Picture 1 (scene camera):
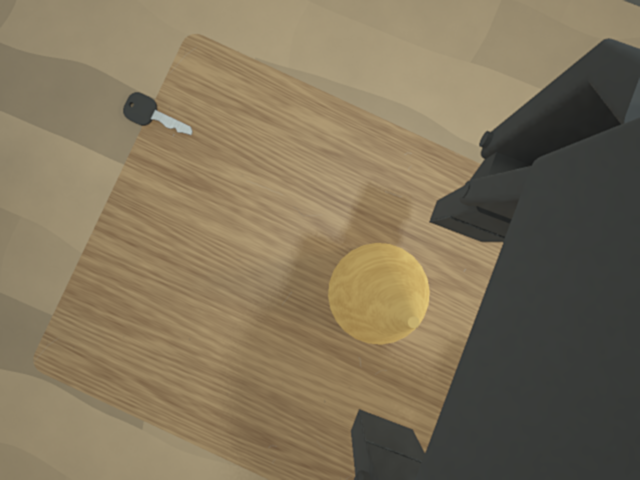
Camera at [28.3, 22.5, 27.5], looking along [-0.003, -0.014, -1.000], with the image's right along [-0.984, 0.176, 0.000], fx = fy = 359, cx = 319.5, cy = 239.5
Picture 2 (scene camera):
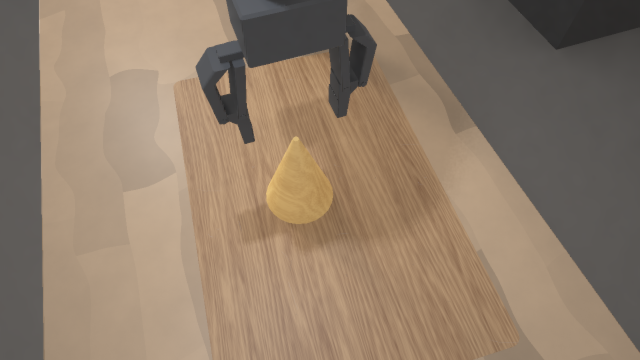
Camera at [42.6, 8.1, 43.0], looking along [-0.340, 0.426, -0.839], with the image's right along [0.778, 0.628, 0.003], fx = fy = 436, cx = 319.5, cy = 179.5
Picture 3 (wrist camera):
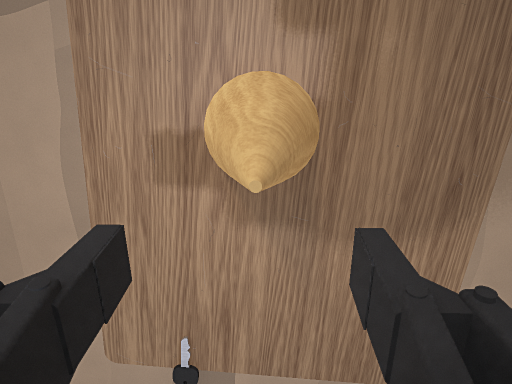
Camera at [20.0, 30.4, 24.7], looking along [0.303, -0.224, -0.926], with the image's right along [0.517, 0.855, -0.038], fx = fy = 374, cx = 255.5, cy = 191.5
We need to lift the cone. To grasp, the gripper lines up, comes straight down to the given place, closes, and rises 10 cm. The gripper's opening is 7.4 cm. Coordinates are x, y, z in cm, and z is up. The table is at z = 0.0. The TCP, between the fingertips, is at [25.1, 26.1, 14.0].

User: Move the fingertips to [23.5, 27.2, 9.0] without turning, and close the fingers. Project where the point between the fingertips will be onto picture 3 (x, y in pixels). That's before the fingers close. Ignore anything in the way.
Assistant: [249, 154]

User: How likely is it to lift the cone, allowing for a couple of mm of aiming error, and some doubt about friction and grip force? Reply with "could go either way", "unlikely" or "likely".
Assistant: could go either way
